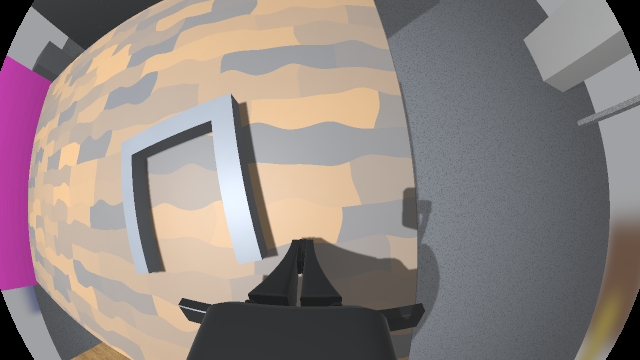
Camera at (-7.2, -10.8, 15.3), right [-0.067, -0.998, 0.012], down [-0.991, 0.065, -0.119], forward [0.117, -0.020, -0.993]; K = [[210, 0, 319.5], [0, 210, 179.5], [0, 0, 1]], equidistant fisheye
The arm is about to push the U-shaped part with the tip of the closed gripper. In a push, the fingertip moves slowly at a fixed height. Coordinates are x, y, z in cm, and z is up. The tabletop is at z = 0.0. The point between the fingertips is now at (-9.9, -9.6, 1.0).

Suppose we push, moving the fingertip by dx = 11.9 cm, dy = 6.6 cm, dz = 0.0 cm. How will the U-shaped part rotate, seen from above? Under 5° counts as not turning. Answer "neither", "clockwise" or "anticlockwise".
anticlockwise

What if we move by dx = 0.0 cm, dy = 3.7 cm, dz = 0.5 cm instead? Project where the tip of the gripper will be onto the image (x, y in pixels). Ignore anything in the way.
(249, 248)

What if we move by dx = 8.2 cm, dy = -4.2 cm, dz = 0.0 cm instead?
(354, 127)

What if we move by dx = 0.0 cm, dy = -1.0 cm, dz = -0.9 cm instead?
(317, 242)
